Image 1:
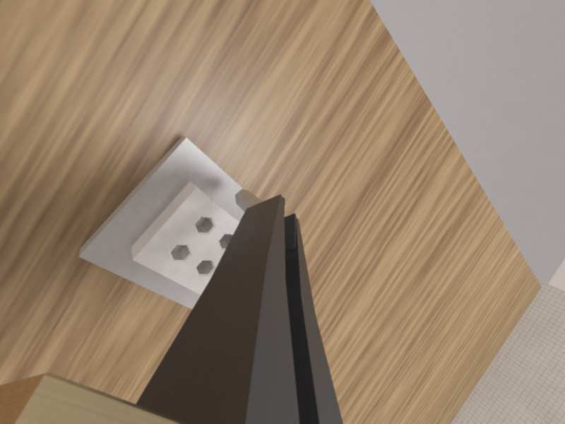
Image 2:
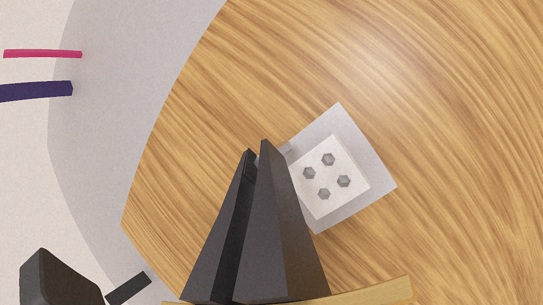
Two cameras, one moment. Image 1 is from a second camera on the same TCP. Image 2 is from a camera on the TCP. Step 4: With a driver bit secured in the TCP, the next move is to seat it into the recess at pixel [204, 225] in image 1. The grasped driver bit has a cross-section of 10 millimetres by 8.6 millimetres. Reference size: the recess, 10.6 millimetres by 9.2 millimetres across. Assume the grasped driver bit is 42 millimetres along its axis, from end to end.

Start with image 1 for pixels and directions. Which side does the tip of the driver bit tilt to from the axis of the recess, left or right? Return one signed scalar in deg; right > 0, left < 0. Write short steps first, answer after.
Tip at (242, 197)
10 mm back along its center line: (249, 202)
If it were straight, that would be at (250, 202)
The difference has a component of 1.0 px left
At about 1.84 px/mm, that's 1.0 / 1.84 = 0.5 mm
Its tail end leans asin(0.5 / 10) = 3° that way, so its tip points right
So: 3

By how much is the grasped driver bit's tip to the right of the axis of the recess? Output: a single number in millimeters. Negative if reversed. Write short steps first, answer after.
Tip at (242, 197), recess at (204, 225)
Gap along the axis ≈ 8.9 mm
Pushed straight in, it lands at (237, 192)
Its miss has a component of 35.0 px right
Scale that way ≈ 1.76 px/mm
Offset = 35.0 / 1.76 = 19.9 mm
So: 19.9

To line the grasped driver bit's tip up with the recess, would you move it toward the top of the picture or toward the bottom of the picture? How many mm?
down, 16.2 mm
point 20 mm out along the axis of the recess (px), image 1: (215, 240)
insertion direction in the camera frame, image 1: [-0.48, -0.33, 0.81]
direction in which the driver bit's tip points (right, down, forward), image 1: [-0.43, -0.33, 0.84]
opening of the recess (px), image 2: (308, 173)
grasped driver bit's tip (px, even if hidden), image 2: (286, 147)
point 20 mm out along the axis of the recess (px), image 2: (302, 181)
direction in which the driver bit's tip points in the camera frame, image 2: [0.39, -0.23, 0.89]
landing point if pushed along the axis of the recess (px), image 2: (290, 145)

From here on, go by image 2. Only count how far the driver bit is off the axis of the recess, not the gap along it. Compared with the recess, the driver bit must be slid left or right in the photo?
Right

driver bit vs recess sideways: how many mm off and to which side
15.1 mm, left
